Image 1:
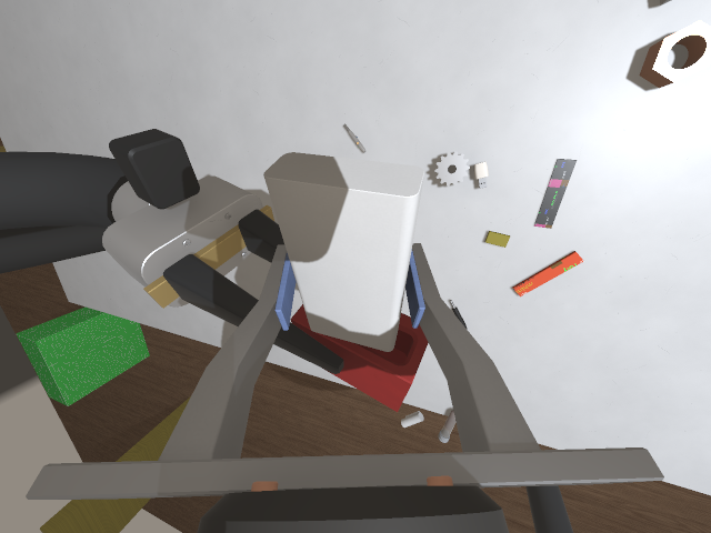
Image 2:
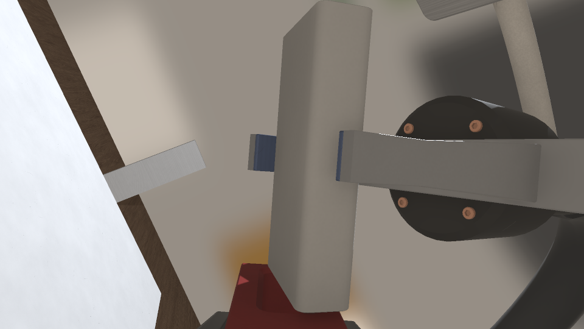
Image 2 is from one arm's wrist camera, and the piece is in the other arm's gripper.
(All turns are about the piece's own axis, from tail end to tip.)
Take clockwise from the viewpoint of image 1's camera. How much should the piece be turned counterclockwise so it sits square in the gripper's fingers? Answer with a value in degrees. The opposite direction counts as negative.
19

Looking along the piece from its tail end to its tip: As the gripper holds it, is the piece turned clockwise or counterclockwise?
clockwise
